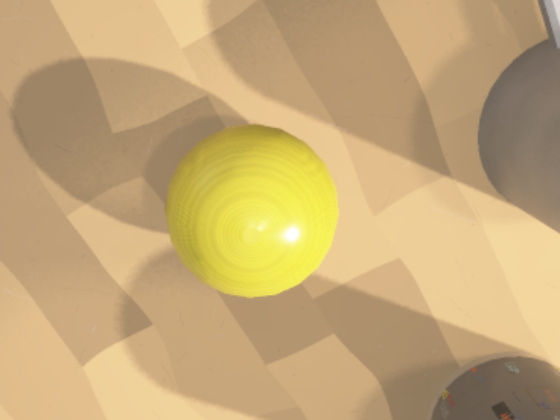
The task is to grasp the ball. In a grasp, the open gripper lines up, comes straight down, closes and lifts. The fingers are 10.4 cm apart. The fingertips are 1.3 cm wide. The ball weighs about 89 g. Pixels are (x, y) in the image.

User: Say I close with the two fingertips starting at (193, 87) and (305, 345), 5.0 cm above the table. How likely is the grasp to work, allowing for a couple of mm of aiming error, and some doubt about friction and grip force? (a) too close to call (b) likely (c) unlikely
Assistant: a
